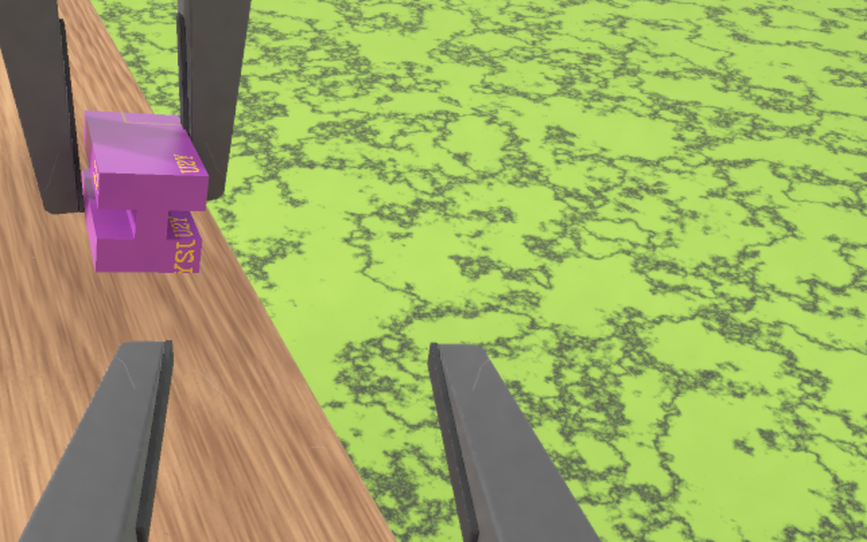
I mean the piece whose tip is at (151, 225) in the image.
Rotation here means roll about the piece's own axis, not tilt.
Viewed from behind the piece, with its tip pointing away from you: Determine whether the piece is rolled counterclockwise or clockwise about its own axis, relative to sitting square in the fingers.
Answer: Counterclockwise
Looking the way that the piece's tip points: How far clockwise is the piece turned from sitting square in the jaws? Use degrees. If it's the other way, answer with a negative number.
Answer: -7.2
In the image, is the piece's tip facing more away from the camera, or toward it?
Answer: Toward
